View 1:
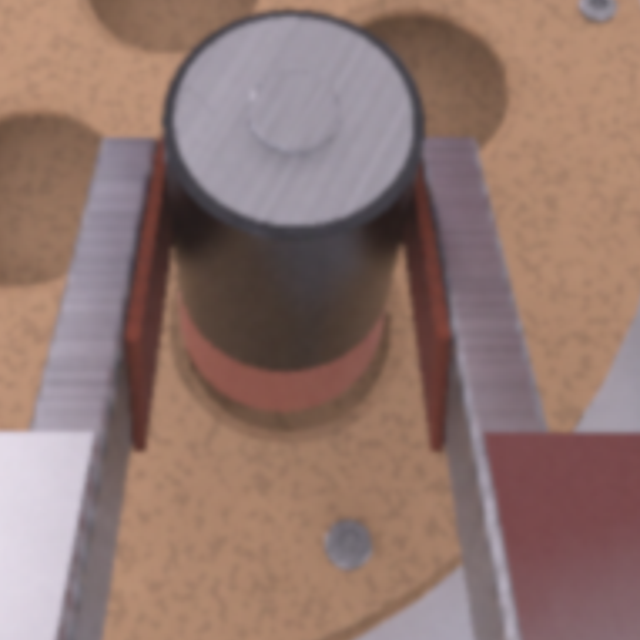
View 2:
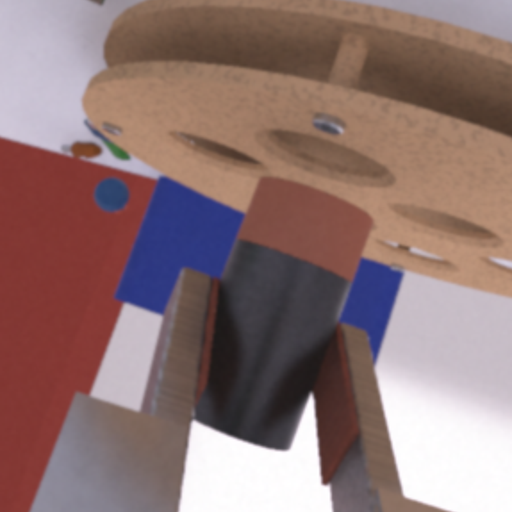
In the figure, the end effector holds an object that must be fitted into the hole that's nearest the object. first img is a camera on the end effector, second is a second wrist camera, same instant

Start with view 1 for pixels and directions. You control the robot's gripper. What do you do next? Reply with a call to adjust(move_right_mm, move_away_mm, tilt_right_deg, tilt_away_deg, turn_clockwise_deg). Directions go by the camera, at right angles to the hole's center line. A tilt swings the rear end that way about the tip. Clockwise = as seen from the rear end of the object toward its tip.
adjust(0.8, 1.9, -2, -1, 0)
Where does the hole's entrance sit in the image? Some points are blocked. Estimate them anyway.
(287, 322)
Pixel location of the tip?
(281, 311)
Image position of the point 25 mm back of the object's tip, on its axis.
(286, 226)
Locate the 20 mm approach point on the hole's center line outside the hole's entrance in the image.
(287, 263)
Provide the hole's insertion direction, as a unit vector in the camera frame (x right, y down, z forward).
[0.00, 0.57, 0.82]
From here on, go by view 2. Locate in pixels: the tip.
(316, 199)
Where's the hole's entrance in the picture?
(323, 160)
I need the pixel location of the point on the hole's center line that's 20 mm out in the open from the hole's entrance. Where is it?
(294, 246)
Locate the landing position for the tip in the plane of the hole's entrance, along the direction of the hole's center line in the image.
(329, 160)
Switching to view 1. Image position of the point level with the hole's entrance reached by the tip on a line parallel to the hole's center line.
(281, 336)
